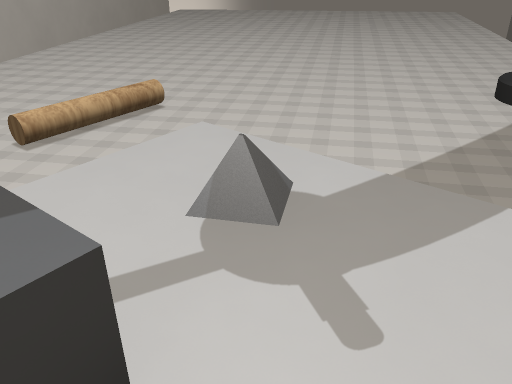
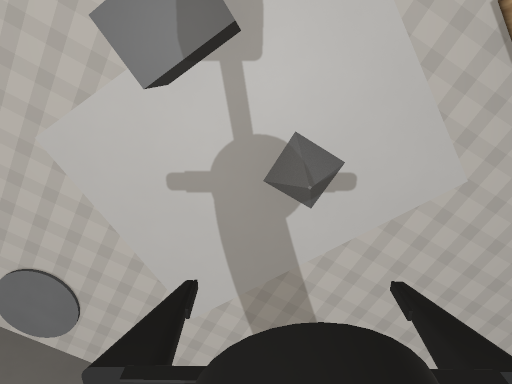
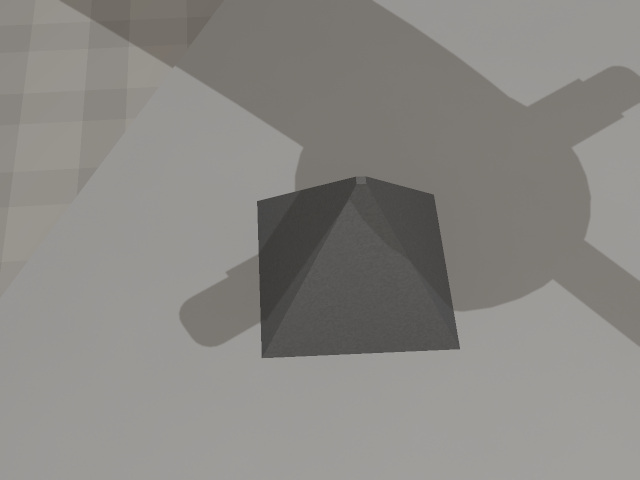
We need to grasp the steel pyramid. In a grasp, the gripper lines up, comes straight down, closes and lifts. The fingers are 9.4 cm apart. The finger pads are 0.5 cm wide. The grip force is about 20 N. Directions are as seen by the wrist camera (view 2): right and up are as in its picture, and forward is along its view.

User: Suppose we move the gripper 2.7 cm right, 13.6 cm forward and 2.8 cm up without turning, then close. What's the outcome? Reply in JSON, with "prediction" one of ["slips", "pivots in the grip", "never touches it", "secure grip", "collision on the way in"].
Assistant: {"prediction": "never touches it"}
